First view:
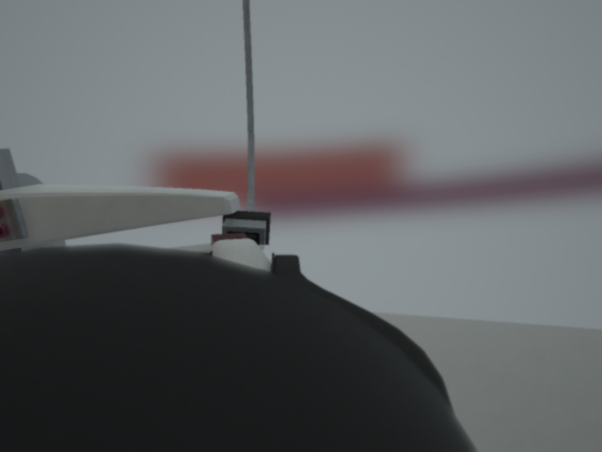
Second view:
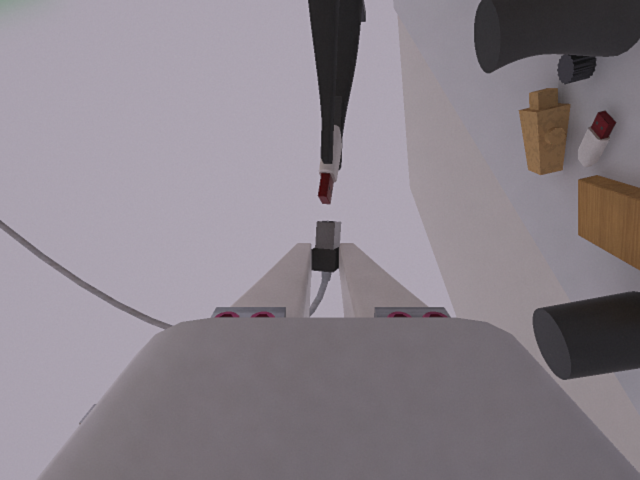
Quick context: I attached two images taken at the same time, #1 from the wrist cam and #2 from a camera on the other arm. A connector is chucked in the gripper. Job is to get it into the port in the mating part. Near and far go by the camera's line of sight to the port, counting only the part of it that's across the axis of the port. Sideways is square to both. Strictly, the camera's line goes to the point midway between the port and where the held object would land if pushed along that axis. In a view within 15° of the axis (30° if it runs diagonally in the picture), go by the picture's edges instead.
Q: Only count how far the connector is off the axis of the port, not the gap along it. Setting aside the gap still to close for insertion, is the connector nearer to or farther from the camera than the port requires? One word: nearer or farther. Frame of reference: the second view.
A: nearer
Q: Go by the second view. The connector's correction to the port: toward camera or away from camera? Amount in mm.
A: Away from camera, 4.2 mm.
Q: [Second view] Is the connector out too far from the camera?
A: No
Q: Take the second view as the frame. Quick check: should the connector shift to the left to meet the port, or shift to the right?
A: It should shift to the right.
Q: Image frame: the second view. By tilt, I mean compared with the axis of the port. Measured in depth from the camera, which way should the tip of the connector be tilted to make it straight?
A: Away from the camera
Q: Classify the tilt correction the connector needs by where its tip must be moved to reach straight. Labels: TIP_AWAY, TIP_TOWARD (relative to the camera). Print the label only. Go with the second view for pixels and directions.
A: TIP_AWAY
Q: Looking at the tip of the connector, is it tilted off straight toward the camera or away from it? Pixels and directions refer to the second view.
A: Toward
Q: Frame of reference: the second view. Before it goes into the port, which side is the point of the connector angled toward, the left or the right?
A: It's angled toward the left.
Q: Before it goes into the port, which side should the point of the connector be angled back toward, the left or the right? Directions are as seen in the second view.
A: It should be angled back toward the right.
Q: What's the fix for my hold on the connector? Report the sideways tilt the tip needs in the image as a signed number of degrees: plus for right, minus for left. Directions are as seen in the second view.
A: 5°
